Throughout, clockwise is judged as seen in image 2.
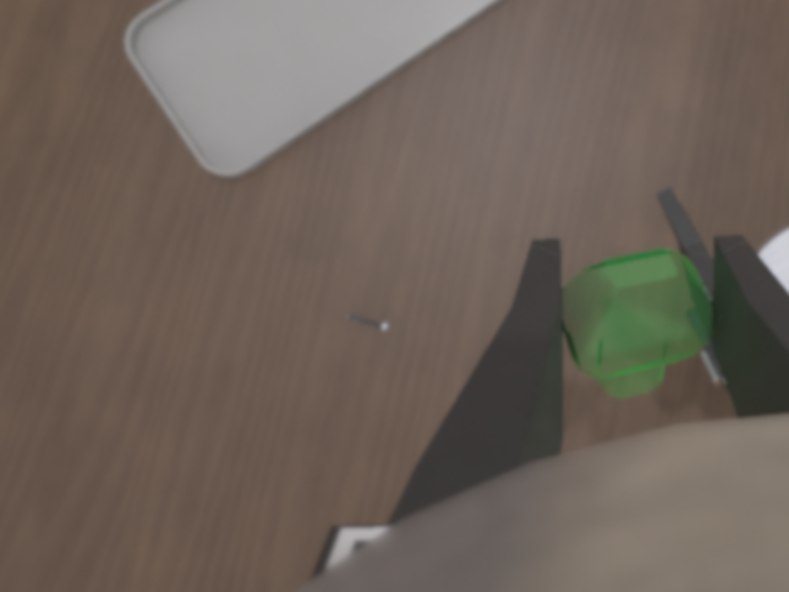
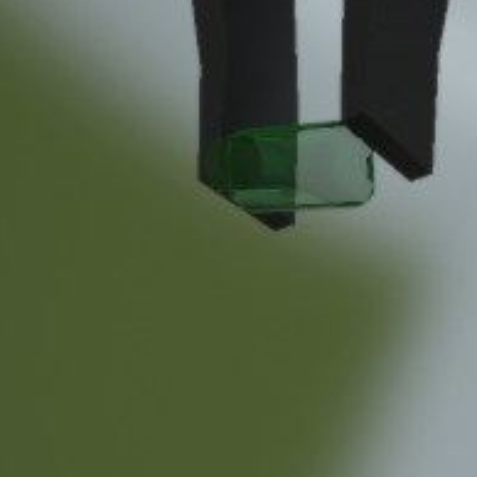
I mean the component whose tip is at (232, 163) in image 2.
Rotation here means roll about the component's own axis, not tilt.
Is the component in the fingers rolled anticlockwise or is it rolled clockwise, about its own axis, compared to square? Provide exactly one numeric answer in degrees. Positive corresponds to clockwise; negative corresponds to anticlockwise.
14.4
